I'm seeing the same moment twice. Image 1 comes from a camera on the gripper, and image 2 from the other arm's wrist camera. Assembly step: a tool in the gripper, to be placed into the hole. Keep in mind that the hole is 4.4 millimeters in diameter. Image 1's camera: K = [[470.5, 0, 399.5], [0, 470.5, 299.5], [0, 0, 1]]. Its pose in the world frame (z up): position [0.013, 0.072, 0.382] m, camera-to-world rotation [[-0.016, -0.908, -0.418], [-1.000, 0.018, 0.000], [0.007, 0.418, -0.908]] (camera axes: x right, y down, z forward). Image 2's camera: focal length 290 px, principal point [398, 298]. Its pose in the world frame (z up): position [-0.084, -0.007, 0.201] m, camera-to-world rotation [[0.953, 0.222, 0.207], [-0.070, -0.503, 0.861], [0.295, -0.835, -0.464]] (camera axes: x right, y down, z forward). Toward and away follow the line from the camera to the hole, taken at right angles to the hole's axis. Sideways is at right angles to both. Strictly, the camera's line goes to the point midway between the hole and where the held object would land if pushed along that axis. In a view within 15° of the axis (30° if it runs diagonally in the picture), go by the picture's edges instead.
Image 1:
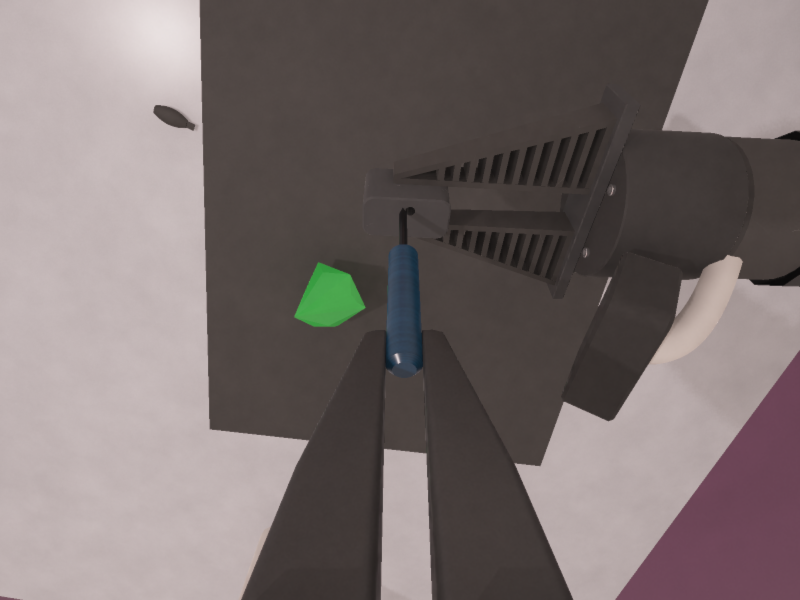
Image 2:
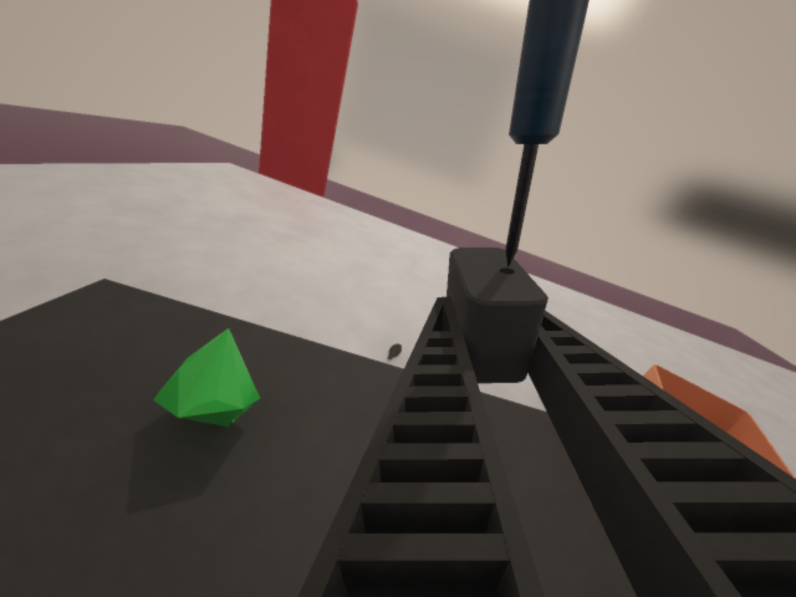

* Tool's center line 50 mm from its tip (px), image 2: [548, 50]
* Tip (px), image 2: [508, 265]
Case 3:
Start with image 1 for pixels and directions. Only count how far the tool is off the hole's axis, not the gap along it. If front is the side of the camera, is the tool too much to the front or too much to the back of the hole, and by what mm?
Too much to the front, 2 mm.
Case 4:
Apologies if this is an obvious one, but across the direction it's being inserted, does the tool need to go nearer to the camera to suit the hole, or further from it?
further
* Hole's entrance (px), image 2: [507, 271]
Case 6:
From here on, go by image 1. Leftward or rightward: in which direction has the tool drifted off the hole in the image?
Leftward
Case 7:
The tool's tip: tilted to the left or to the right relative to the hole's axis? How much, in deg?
0 deg
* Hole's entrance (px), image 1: [410, 211]
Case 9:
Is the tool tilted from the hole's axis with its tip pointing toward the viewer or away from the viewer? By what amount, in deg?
0 deg
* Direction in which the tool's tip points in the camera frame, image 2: [0.01, 0.87, 0.50]
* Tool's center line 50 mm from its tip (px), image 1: [403, 282]
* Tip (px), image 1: [402, 208]
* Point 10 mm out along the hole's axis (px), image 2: [513, 237]
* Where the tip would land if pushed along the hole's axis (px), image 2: [508, 266]
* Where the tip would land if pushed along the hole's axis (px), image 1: [402, 208]
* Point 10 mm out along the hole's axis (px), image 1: [410, 223]
